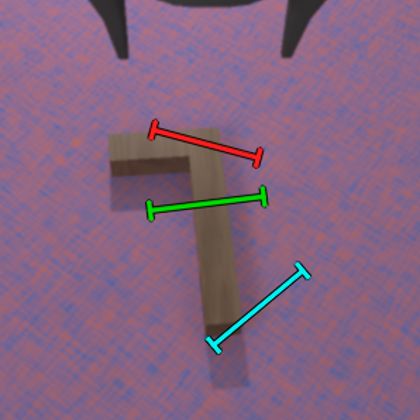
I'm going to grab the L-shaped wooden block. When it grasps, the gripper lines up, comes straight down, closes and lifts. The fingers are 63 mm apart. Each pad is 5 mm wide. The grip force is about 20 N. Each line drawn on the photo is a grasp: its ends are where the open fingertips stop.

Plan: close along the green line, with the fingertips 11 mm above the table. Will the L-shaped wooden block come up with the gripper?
Yes.
